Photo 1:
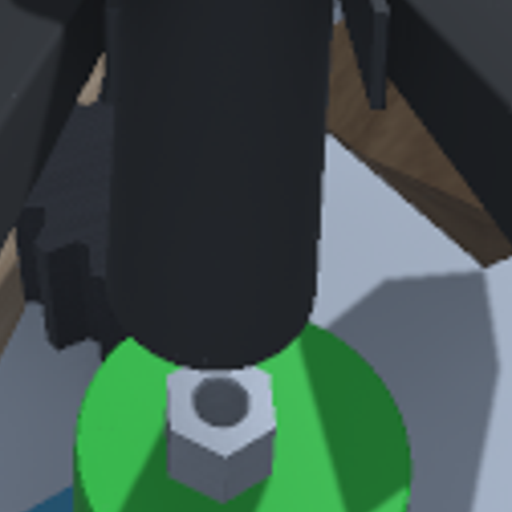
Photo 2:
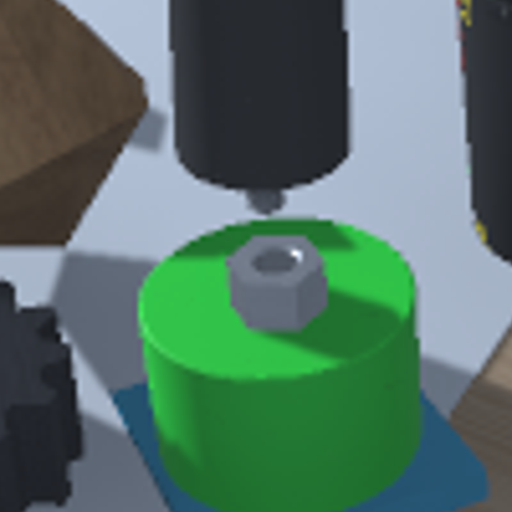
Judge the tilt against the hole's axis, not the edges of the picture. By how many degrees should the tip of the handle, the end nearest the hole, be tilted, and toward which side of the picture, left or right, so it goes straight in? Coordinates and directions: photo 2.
2° to the right
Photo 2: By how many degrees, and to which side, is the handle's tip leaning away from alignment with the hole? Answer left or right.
2 degrees, left
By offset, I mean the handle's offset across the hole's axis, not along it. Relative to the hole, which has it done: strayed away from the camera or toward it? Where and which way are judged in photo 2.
toward
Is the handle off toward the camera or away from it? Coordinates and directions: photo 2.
toward
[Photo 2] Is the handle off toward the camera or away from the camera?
toward the camera
